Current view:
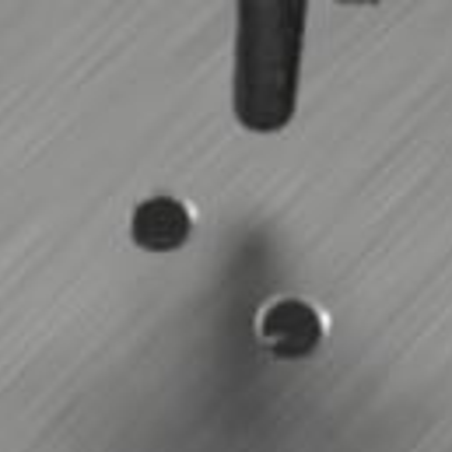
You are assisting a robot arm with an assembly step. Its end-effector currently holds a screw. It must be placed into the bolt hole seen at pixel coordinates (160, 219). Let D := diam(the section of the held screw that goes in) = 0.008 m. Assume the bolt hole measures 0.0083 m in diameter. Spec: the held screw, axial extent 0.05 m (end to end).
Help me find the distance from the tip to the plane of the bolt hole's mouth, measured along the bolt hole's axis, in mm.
20.9

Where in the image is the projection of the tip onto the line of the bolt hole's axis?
(157, 151)

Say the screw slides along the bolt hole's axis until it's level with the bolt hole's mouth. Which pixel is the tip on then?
(257, 179)

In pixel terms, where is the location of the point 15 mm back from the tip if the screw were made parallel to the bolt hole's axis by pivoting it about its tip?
(268, 48)

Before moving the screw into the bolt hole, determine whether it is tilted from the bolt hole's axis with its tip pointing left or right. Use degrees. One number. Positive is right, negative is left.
0

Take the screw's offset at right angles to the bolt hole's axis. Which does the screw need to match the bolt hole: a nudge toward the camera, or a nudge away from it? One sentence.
It needs a nudge toward the camera.

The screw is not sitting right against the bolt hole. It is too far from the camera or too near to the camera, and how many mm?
Too far from the camera, by 6.7 mm.
